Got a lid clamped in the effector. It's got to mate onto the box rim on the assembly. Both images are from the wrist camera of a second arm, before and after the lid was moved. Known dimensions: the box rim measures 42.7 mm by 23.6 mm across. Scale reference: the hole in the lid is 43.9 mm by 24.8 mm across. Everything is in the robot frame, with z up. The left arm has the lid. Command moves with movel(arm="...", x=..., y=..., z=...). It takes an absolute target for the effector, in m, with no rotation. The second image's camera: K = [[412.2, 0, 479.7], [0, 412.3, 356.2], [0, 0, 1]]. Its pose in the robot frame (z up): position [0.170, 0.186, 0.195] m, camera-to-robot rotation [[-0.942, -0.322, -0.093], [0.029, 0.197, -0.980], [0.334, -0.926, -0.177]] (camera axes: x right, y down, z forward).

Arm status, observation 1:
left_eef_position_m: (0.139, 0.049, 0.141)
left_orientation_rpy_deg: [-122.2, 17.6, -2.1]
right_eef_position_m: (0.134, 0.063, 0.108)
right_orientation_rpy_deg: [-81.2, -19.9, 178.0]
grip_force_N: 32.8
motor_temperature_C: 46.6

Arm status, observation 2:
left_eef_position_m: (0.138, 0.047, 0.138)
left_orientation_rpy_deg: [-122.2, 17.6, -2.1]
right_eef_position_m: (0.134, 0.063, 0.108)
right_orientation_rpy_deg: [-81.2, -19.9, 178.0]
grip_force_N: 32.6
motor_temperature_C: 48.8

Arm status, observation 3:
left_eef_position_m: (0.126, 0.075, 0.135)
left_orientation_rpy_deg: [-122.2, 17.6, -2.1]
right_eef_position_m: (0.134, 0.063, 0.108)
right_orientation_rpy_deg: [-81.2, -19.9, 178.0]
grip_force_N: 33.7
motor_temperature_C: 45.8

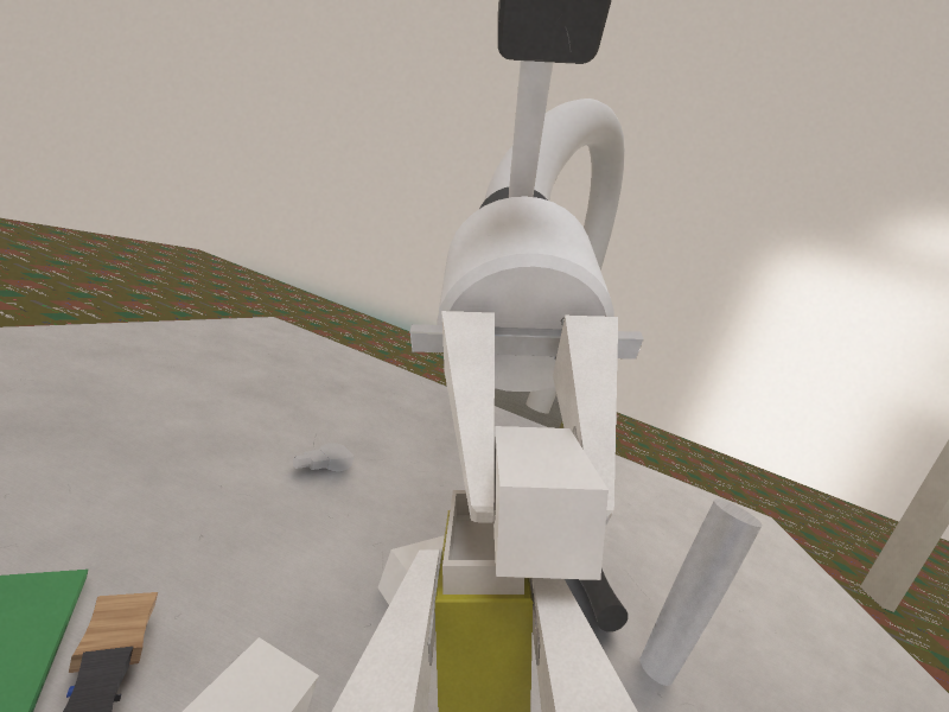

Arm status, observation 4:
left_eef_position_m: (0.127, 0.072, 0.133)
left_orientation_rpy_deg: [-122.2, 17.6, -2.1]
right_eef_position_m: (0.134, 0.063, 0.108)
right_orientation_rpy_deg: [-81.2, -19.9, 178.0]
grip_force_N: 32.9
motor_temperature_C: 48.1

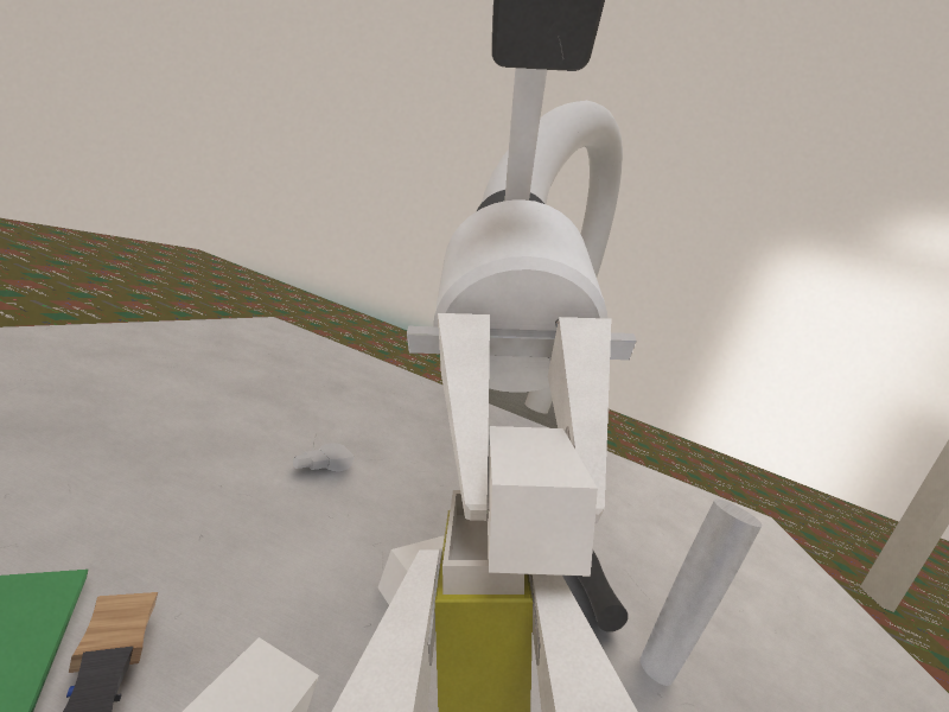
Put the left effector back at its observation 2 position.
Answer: movel(arm="left", x=0.138, y=0.047, z=0.138)
